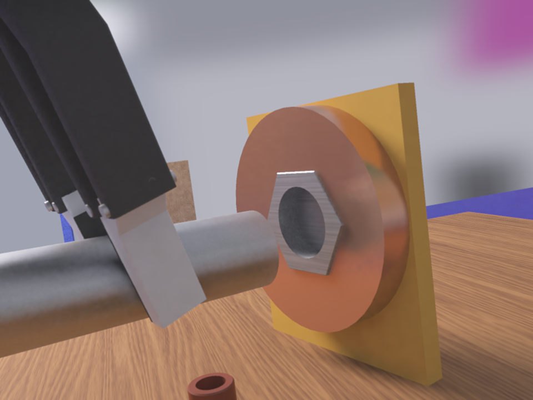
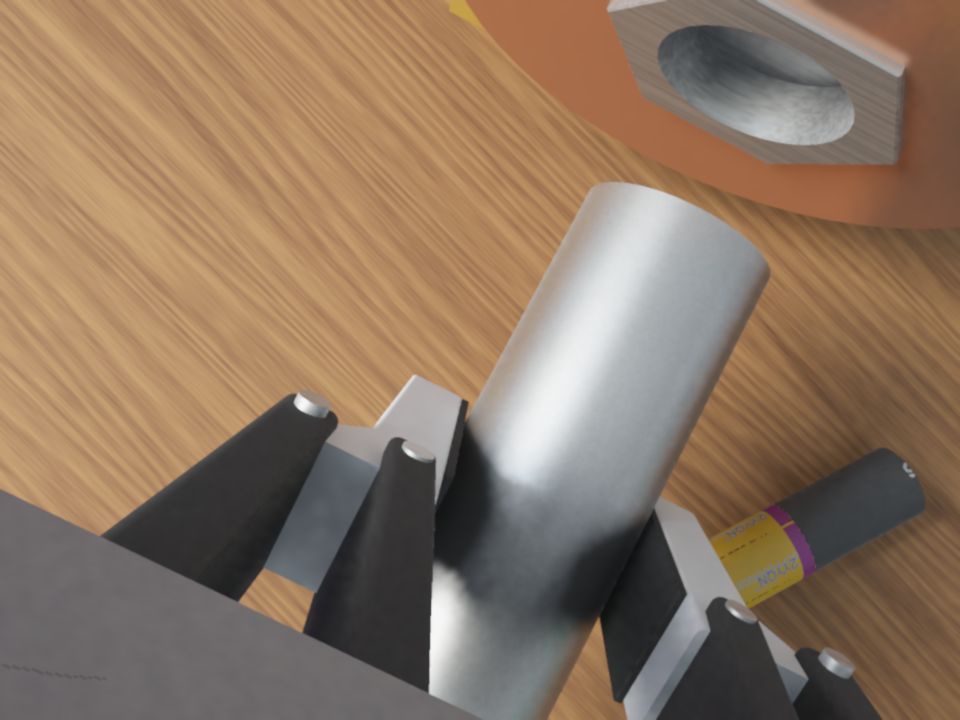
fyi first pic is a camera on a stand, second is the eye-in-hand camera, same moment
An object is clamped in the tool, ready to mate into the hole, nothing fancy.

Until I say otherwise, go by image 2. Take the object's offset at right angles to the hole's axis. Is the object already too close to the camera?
No
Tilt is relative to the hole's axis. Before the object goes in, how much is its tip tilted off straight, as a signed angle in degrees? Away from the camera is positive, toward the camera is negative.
+2°
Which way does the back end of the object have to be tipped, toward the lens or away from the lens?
Away from the lens
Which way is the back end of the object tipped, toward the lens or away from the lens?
Toward the lens
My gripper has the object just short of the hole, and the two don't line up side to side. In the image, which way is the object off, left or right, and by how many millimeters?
Left, 0.7 mm
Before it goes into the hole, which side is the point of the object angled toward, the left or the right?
It's angled toward the right.
